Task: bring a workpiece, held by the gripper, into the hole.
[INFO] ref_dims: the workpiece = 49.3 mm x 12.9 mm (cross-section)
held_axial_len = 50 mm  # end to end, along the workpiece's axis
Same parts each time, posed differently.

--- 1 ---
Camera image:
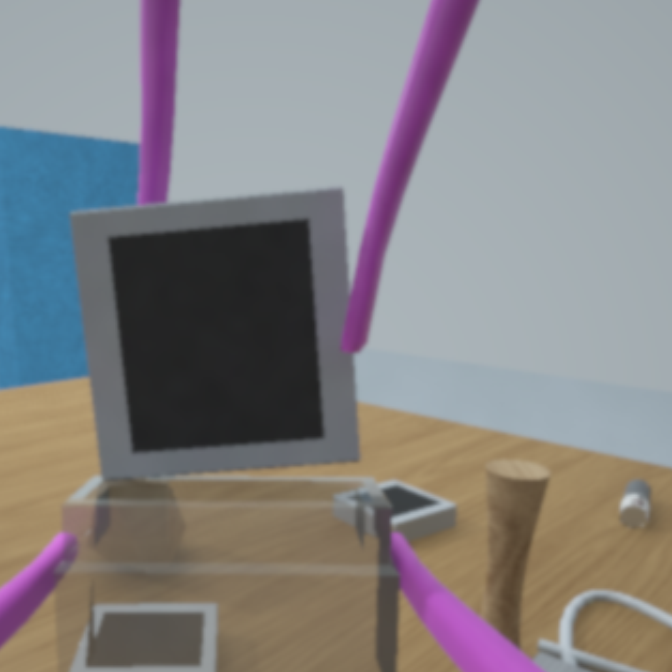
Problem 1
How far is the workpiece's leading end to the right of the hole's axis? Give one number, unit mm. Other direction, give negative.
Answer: 1
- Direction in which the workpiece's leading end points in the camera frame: [0.08, 0.98, 0.15]
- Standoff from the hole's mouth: 4 mm

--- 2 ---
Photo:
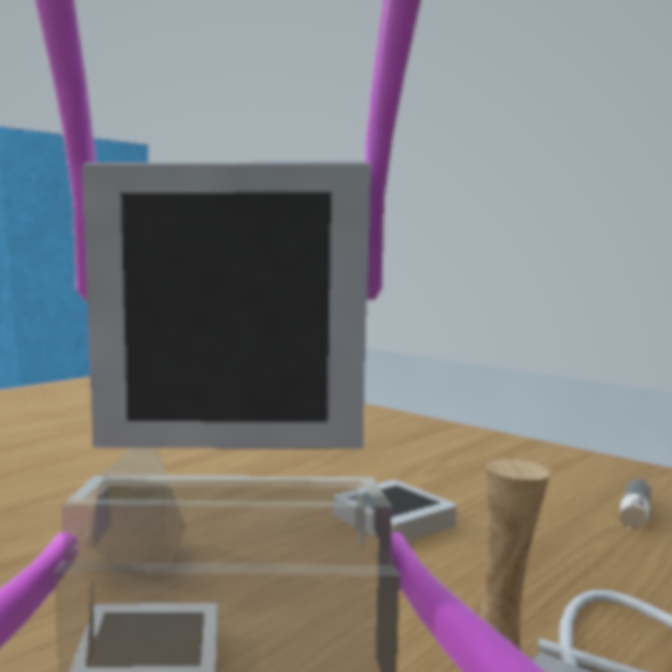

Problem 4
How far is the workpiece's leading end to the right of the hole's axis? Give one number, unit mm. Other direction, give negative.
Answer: 0
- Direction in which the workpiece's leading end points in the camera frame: [0.00, 0.99, 0.15]
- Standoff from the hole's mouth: 9 mm

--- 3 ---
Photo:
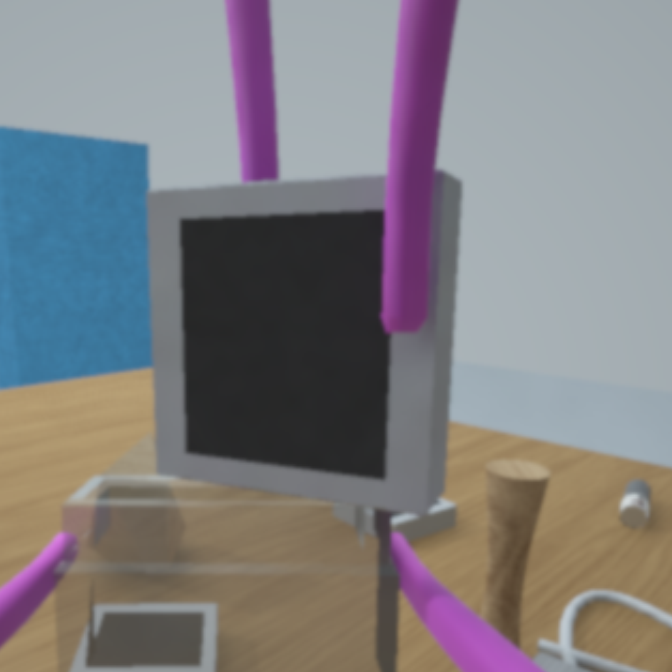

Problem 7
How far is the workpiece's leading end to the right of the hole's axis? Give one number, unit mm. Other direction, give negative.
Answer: 12
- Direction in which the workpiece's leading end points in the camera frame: [0.00, 0.98, 0.21]
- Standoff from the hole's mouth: 4 mm

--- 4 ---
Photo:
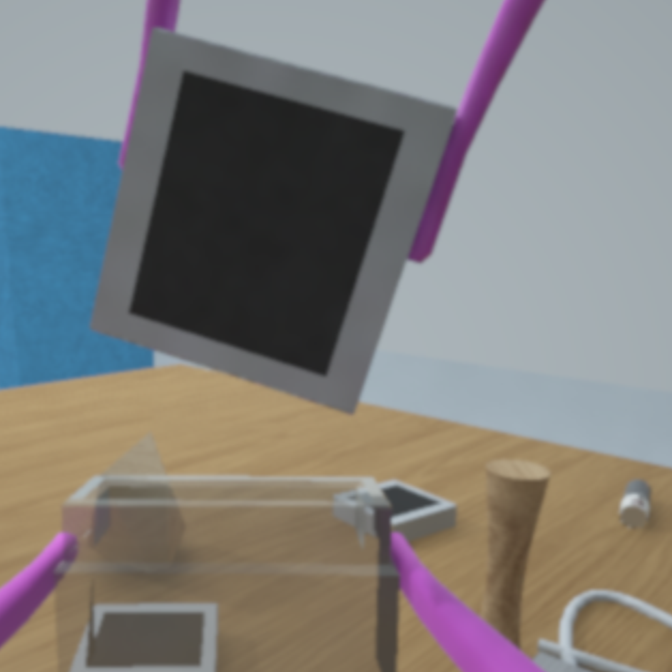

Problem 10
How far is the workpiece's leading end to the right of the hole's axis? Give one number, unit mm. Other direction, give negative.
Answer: 0
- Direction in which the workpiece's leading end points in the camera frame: [-0.27, 0.92, 0.29]
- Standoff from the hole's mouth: 24 mm

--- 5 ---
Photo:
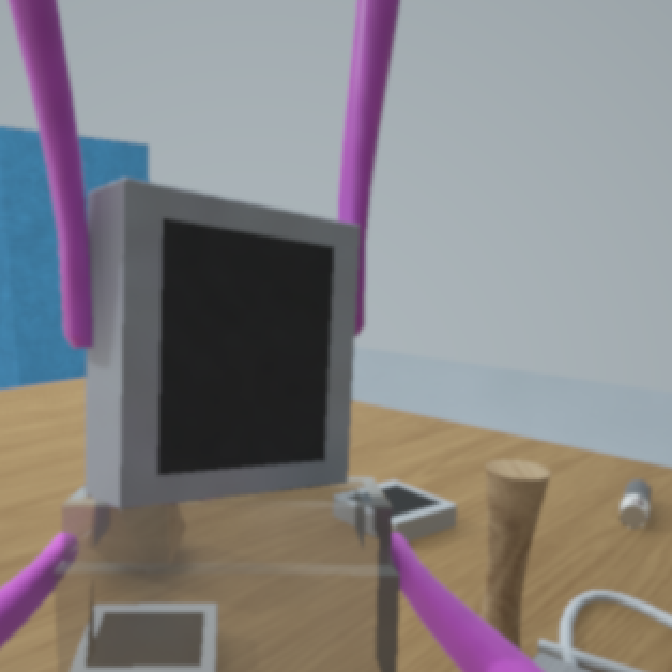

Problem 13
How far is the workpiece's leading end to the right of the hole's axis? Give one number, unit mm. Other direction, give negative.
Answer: -1
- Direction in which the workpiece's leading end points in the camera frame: [-0.03, 0.99, 0.10]
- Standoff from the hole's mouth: 2 mm

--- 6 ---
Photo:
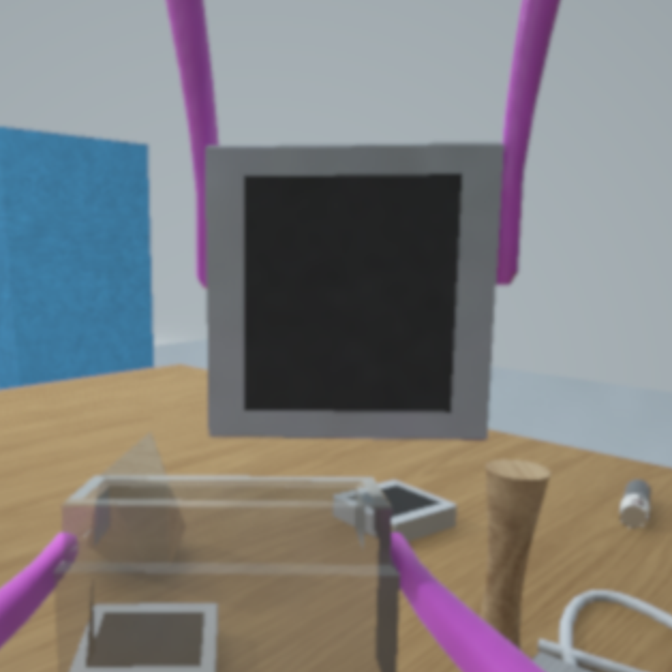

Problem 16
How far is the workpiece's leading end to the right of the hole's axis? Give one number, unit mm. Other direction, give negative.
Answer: 22
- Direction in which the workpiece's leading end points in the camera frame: [0.00, 0.99, 0.16]
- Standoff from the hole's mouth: 11 mm

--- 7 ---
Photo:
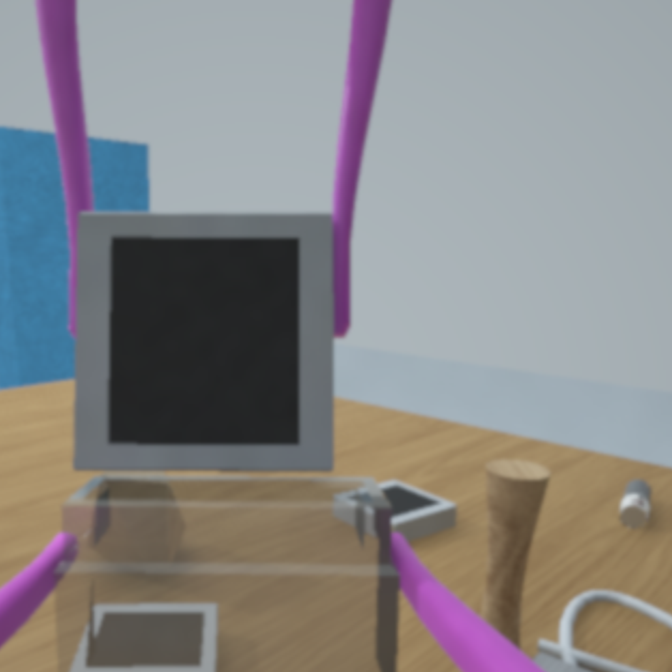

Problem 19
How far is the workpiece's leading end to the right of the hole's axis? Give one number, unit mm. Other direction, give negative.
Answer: -5
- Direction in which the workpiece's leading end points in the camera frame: [0.00, 1.00, -0.06]
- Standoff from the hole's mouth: 3 mm

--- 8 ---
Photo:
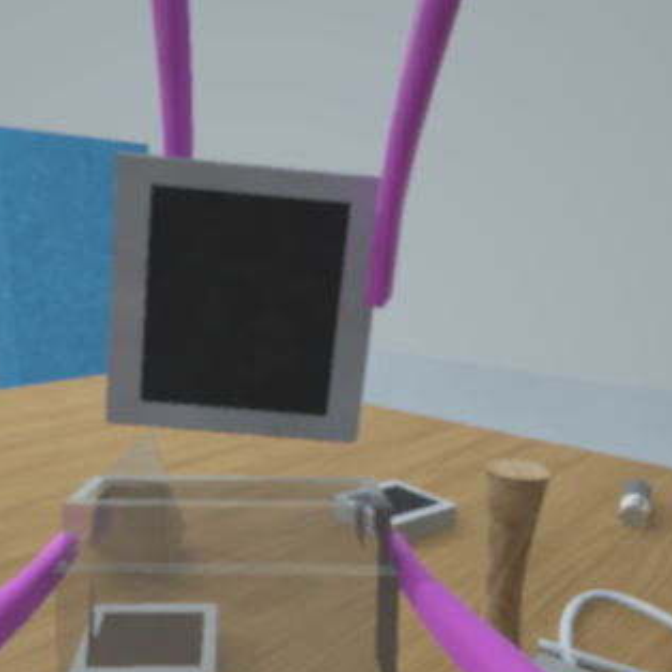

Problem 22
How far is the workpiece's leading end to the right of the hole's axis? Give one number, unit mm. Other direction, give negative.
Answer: 1
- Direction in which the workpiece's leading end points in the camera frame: [-0.09, 0.97, 0.22]
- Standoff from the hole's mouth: 11 mm
